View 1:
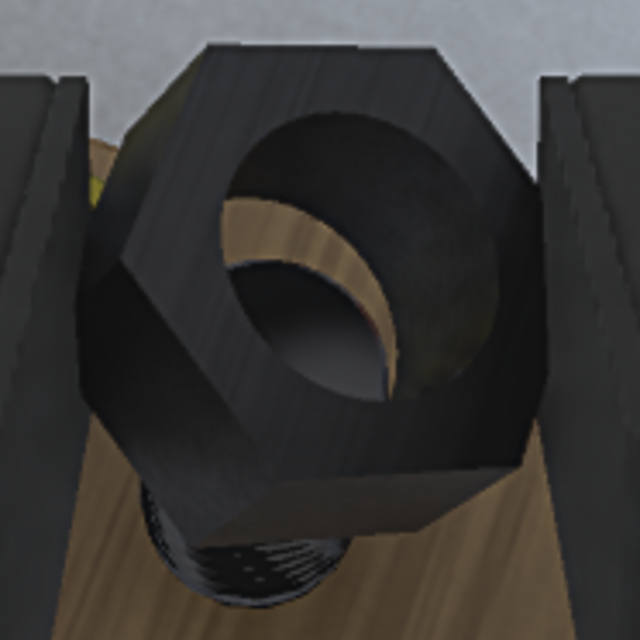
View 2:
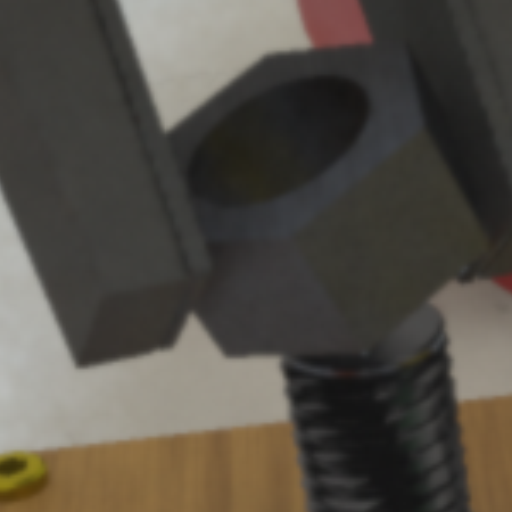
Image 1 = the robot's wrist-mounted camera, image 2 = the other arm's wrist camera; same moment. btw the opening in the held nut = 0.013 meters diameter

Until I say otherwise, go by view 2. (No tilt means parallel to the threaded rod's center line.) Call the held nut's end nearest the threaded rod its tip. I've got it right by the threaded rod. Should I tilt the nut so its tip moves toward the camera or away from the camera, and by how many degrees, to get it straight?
Tip toward the camera, 7.7°
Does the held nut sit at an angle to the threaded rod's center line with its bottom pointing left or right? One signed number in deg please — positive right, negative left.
19.6
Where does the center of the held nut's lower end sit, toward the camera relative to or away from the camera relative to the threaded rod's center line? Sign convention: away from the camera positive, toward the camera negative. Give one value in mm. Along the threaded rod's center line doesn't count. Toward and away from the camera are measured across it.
0
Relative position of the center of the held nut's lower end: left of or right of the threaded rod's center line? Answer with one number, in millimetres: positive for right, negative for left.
0
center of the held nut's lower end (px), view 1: (267, 333)
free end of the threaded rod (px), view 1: (266, 371)
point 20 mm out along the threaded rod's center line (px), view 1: (287, 206)
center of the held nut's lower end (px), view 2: (352, 257)
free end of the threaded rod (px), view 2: (360, 325)
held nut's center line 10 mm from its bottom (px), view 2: (279, 142)
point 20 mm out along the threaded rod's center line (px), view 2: (315, 48)
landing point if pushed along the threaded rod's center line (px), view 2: (363, 325)
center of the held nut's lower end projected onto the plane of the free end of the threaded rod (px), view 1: (262, 371)
